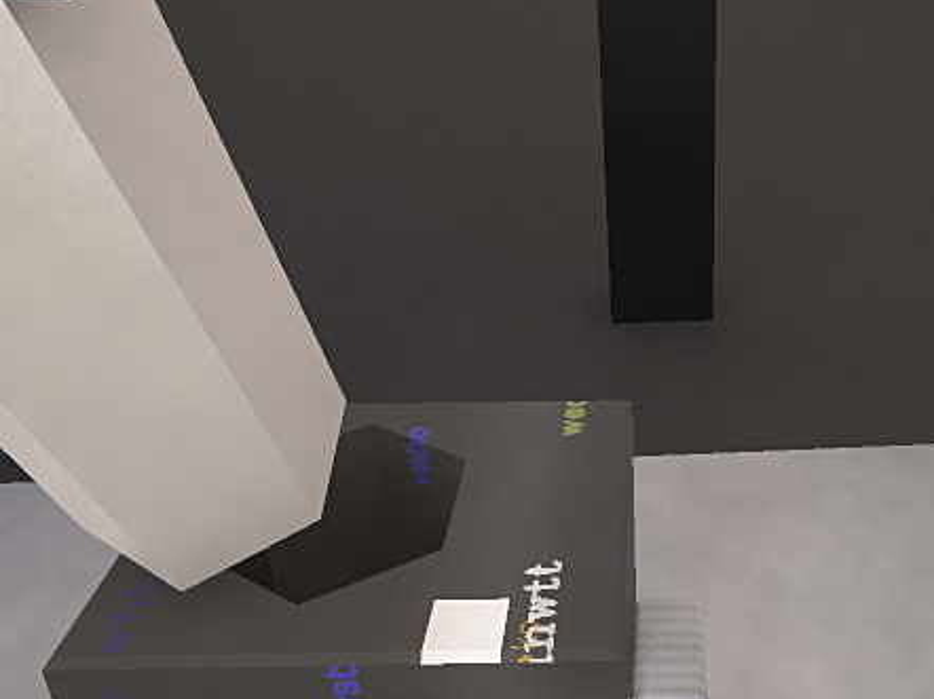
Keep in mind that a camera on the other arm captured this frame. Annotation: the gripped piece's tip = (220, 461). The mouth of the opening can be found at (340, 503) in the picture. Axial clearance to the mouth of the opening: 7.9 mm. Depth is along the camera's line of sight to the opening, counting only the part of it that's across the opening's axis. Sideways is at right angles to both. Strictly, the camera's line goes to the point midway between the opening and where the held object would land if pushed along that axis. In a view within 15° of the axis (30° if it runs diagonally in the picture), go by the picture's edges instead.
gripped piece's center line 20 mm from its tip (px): (140, 349)
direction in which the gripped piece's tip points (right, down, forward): [0.01, 0.68, 0.73]
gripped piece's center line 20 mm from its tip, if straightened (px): (182, 287)
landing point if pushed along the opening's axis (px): (234, 523)
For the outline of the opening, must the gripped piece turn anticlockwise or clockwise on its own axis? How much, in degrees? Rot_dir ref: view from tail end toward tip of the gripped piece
clockwise, 1°
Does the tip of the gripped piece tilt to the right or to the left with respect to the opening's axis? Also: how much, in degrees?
right, 11°
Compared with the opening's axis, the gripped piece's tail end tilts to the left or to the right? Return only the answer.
left
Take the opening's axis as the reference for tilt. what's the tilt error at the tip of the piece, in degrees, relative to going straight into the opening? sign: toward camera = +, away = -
-21°
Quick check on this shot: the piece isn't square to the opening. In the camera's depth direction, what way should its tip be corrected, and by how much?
Toward the camera, 21°
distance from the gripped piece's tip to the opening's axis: 11 mm
